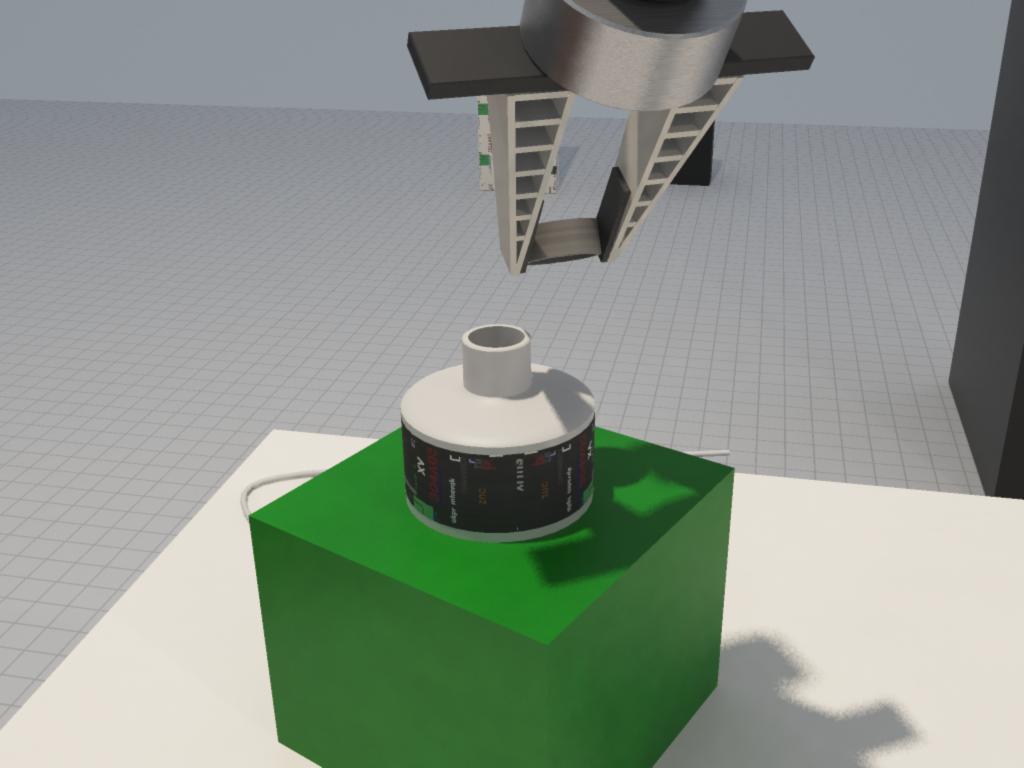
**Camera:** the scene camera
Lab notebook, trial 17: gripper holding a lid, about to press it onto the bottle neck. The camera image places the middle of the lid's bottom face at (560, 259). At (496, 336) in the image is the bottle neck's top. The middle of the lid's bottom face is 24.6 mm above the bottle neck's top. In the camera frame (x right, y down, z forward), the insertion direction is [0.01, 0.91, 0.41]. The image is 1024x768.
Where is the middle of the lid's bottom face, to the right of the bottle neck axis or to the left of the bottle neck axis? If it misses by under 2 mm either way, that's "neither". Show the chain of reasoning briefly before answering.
Bottom at (560, 259), bottle neck at (496, 336)
Gap along the axis ≈ 24.6 mm
Pushed straight on, it lands at (560, 320)
Its miss has a component of 64.4 px to the right
Scale that way ≈ 2.65 px/mm
Offset = 64.4 / 2.65 = 24.3 mm
=> Right

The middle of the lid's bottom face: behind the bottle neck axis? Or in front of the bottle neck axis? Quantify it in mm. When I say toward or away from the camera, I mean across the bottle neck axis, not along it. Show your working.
Bottom at (560, 259), bottle neck at (496, 336)
Gap along the axis ≈ 24.6 mm
Pushed straight on, it lands at (560, 320)
Its miss has a component of 15.5 px away from the viewer
Scale that way ≈ 1.0 px/mm
Offset = 15.5 / 1.0 = 15.5 mm
=> 15.5 mm behind

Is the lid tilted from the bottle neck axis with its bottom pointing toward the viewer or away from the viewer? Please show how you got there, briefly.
If it were straight, the lid would be seen about 71° from end-on
It's seen about 94° from end-on
Its top leans 94 - 71 = 23° away from the viewer, so its bottom points toward the viewer
=> Toward

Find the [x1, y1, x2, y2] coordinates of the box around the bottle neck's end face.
[463, 324, 529, 349]

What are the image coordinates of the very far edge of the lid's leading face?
(561, 262)

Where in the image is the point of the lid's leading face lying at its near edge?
(559, 256)

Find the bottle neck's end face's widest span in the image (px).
66

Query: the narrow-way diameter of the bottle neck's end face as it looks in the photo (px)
25

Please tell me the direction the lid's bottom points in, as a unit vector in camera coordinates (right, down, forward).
[0.13, 0.99, 0.02]

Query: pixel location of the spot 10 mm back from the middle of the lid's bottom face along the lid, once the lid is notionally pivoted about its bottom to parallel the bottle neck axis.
(561, 233)
